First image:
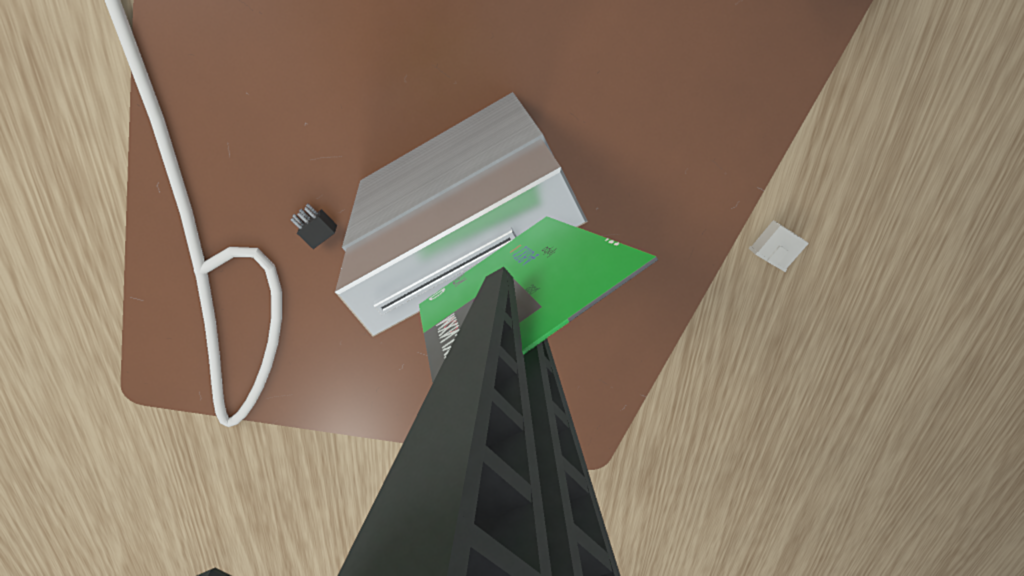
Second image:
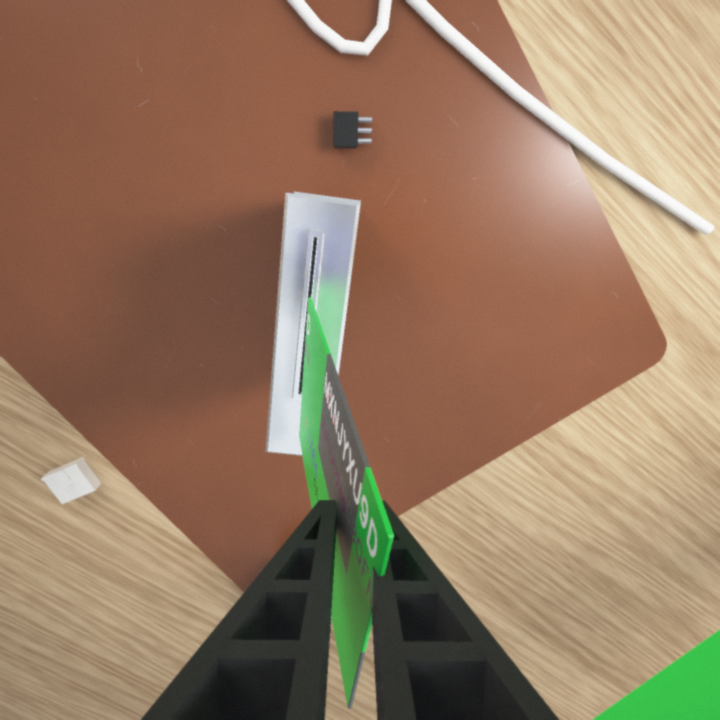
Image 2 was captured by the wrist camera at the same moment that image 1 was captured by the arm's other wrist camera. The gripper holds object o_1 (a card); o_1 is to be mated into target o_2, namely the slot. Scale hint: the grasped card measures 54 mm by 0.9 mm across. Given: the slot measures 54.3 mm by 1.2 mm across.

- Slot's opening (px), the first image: (445, 274)
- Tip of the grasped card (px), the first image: (483, 260)
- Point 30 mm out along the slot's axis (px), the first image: (448, 319)
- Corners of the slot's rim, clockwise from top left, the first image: (383, 306), (507, 239), (508, 241), (385, 308)
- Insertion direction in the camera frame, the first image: [-0.14, -0.50, 0.86]
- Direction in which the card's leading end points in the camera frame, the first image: [-0.20, -0.22, 0.95]
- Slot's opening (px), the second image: (307, 320)
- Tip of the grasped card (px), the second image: (304, 372)
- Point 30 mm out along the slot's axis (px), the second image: (298, 346)
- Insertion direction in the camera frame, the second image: [-0.01, -0.33, 0.94]
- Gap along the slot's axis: 8 mm
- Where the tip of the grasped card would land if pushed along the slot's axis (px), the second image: (306, 365)
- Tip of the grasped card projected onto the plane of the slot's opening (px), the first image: (481, 251)
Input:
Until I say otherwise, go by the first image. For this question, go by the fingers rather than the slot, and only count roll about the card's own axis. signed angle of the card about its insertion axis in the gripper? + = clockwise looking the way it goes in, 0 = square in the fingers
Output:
+6°
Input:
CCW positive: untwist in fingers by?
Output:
+6°
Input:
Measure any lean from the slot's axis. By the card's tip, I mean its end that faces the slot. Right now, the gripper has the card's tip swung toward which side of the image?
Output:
Left
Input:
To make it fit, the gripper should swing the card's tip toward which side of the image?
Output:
Right
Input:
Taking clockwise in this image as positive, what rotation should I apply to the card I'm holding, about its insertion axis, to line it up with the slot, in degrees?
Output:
+2°
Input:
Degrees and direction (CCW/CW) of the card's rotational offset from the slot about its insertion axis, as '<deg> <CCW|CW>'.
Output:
2 CCW
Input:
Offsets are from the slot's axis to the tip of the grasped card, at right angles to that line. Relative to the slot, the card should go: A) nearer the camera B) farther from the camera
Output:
B
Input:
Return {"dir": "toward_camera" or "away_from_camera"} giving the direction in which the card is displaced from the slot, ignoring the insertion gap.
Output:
{"dir": "toward_camera"}
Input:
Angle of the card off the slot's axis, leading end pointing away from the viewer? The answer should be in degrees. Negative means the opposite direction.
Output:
17
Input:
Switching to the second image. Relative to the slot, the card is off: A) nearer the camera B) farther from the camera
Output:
B
